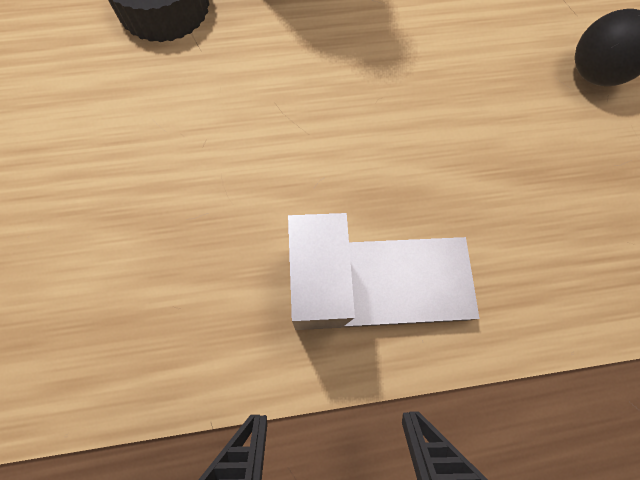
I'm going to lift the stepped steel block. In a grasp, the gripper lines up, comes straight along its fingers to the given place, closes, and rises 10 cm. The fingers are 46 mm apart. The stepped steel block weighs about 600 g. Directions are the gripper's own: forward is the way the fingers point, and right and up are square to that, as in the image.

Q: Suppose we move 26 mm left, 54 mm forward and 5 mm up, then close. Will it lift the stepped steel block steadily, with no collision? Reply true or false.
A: false

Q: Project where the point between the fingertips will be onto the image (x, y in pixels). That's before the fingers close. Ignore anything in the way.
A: [270, 316]

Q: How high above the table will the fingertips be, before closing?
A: 15 mm

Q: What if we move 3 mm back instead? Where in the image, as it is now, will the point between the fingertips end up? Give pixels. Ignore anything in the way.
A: [335, 425]
